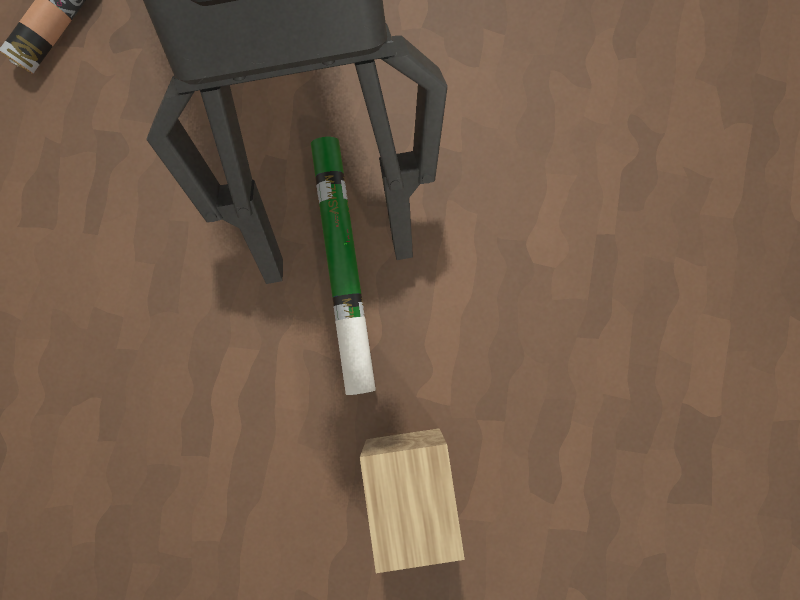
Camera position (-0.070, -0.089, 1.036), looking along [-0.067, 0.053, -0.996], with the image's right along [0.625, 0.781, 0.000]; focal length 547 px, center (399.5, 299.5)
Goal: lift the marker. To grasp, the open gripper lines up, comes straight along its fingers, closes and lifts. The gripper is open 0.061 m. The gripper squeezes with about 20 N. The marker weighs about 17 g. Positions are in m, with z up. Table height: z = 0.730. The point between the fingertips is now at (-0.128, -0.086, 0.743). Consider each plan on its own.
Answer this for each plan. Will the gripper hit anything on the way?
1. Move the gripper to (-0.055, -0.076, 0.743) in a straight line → Yes
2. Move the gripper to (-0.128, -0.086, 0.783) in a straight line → No
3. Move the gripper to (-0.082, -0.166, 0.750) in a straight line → Yes
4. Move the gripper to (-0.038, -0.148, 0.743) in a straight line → Yes
